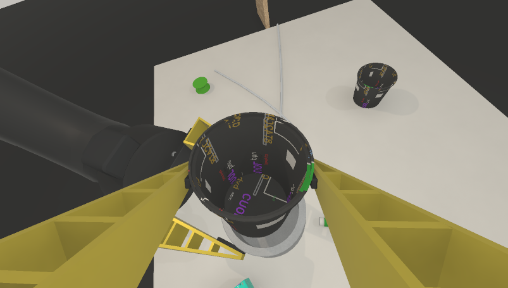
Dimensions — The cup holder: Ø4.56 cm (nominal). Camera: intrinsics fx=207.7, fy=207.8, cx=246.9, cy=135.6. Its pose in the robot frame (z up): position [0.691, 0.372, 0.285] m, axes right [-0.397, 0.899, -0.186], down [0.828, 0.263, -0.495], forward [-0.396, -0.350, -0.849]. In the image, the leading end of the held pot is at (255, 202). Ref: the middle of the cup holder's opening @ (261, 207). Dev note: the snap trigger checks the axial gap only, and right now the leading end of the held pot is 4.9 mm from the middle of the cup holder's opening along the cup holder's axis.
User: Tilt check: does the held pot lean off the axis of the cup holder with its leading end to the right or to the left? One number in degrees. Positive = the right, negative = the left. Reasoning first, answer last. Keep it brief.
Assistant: Leading end at (255, 202)
50 mm back along its center line: (250, 160)
If it were straight, that would be at (233, 172)
The difference has a component of 16.4 px to the right
At about 2.3 px/mm, that's 16.4 / 2.3 = 7.1 mm
Its rear end leans asin(7.1 / 50) = 8° that way, so its leading end points to the left
So: -8
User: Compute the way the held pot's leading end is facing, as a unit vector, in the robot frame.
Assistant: [0.16, -0.05, -0.99]
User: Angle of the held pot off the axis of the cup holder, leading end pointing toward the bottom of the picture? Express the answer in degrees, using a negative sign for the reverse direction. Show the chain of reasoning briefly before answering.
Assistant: Leading end at (255, 202)
50 mm back along its center line: (250, 160)
If it were straight, that would be at (233, 172)
The difference has a component of 11.4 px toward the top of the picture
At about 2.19 px/mm, that's 11.4 / 2.19 = 5.2 mm
Its rear end leans asin(5.2 / 50) = 6° that way, so its leading end points toward the bottom of the picture
So: 6
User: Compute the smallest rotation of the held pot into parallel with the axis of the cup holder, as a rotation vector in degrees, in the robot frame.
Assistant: [5, 9, 0]
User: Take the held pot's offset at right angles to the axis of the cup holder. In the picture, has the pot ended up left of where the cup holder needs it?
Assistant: Yes
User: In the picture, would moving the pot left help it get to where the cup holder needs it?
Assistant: No
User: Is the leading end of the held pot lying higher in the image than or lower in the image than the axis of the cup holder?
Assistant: higher
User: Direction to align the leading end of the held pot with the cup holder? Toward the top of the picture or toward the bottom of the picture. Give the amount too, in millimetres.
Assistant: down, 2.1 mm
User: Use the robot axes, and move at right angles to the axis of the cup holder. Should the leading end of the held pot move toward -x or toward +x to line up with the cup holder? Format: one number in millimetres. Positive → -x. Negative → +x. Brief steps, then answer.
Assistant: Move to the right ≈ 3.0 mm, along [-0.41, 0.91, 0.03]
Move toward the bottom of the picture ≈ 2.1 mm, along [0.91, 0.41, 0.02]
x: 3.0 × -0.41 + 2.1 × 0.91 = 0.7 mm
So: -0.7
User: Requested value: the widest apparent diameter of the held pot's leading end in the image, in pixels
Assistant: 65 px
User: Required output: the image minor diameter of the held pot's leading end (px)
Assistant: 64 px
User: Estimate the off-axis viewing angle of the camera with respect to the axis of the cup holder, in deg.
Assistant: 15°
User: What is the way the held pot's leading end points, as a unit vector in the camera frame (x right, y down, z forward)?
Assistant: [0.08, 0.61, 0.79]
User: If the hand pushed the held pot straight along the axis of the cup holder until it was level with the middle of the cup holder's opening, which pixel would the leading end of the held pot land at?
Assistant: (256, 204)
